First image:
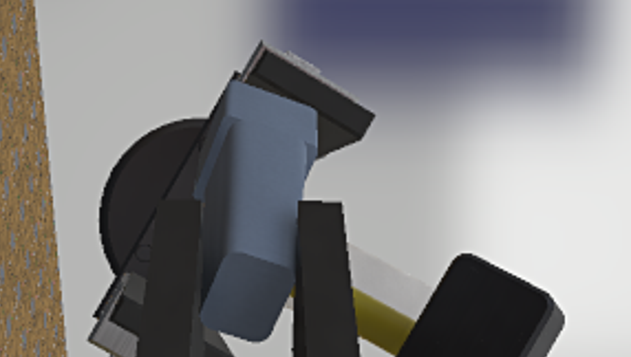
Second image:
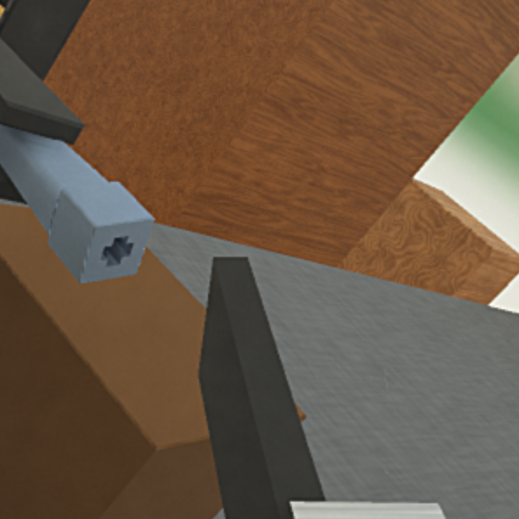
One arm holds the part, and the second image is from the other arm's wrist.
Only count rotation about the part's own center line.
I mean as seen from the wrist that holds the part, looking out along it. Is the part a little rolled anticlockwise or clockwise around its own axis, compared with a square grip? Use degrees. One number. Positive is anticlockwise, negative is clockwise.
-20
